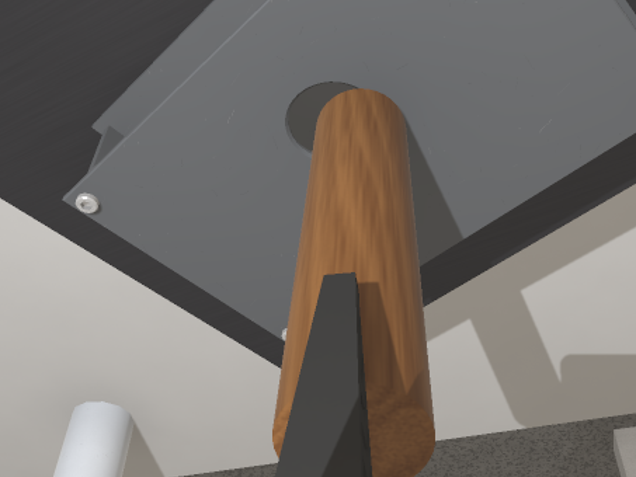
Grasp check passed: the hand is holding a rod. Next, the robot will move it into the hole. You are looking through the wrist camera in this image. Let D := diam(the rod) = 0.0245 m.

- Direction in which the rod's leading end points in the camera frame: [0.02, -0.58, 0.81]
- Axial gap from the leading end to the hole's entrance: 3 mm
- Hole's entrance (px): (333, 124)
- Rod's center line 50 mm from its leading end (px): (358, 227)
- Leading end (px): (361, 132)
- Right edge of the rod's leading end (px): (406, 132)
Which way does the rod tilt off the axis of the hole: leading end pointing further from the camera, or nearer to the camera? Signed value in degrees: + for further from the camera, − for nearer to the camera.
11.0
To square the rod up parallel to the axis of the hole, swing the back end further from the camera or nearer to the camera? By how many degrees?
Further, 11.0°
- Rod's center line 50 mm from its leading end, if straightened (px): (363, 261)
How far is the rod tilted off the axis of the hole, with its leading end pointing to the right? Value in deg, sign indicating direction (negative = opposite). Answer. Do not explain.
1.4
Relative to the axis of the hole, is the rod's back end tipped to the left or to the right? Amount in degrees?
Left, 1.4°
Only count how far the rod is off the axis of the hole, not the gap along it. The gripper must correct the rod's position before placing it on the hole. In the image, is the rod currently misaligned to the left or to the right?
To the right
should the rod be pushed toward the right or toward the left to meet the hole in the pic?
toward the left
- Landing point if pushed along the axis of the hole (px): (360, 124)
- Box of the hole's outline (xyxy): [288, 84, 378, 160]
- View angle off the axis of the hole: 34.3°
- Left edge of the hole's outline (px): (288, 124)
